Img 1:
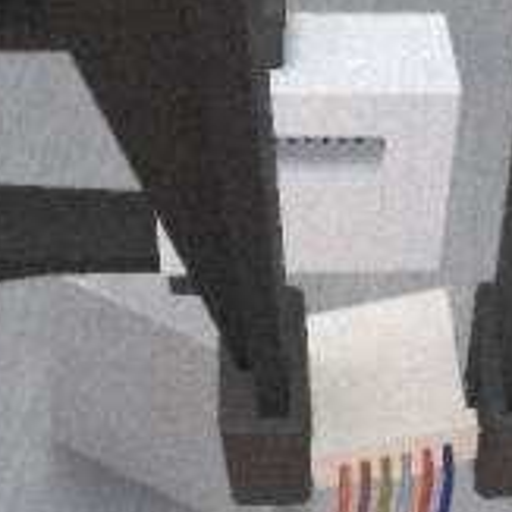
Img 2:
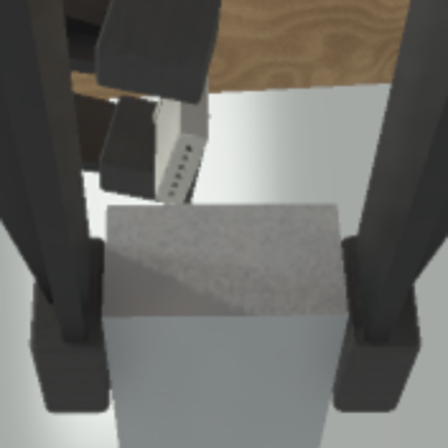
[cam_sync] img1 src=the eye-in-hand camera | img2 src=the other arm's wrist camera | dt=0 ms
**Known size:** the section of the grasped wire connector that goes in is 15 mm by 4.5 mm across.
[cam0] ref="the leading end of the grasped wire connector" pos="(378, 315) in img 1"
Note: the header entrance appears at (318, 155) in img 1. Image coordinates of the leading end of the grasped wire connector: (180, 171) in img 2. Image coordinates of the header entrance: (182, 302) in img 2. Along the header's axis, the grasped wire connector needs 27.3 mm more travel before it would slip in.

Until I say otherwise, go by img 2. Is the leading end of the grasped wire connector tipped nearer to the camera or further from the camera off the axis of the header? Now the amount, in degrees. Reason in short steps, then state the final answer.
Leading end at (180, 171)
10 mm back along its center line: (181, 122)
If it were straight, that would be at (180, 122)
The difference has a component of 0.3 px nearer to the camera
At about 4.84 px/mm, that's 0.3 / 4.84 = 0.1 mm
Its tail end leans asin(0.1 / 10) = 1° that way, so its leading end points further from the camera
=> Further, 1°

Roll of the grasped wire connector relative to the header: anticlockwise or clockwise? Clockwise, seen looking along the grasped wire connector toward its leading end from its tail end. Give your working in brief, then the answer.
Across its leading end, its midline runs from (165, 169) to (195, 174)
Matched to the header, that would run from (165, 171) to (195, 171)
So it's rolled about 15° anticlockwise
=> Anticlockwise

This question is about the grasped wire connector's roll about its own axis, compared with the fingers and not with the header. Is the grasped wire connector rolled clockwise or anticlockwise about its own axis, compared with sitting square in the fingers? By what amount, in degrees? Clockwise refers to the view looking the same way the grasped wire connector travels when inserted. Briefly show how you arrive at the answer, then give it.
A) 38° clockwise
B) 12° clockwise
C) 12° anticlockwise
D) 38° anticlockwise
Across its leading end, its midline runs from (165, 169) to (195, 174)
Square in the fingers, that would run from (165, 171) to (195, 172)
So it's rolled about 12° anticlockwise
=> C

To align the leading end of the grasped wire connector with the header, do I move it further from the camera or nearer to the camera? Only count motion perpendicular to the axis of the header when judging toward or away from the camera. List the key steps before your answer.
Img 2: leading end at (180, 171), header at (182, 302)
Img 1: leading end at (378, 315), header at (318, 155)
Let g be the gap along the axis, d the offset away from img 2's camera, and s the offset to the right in img 2
s ≈ -0.1 mm
In img 2 it looks 19.3 mm out along the axis: 0.81 g - 0.59 d = 19.3
In img 1 it looks 4.5 mm across the axis (right is positive): 0.99 d - 0.1 s = 4.5
Solving: g = 27.1 mm, d = 4.5 mm
=> Nearer
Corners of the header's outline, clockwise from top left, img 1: (250, 137), (386, 136), (383, 172), (251, 173)
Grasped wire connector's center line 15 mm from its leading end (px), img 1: (392, 423)
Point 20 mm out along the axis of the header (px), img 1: (330, 270)
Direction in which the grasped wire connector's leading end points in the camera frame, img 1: [-0.08, -0.78, 0.61]
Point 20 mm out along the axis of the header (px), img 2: (181, 187)
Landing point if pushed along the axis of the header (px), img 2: (181, 322)
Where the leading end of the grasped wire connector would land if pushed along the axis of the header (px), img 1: (357, 153)
